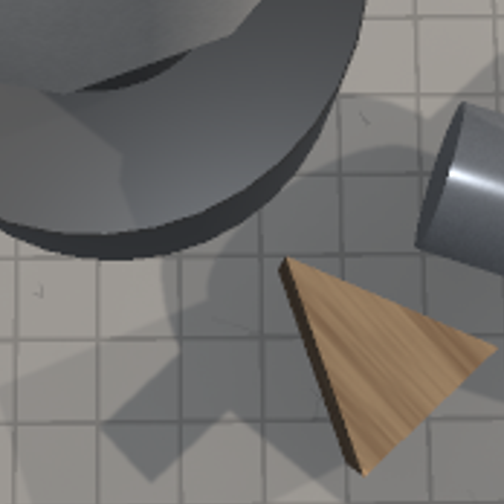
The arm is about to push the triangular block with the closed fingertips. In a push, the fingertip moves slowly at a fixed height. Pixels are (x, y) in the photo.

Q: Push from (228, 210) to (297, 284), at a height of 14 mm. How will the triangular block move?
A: It slides along with almost no turn.
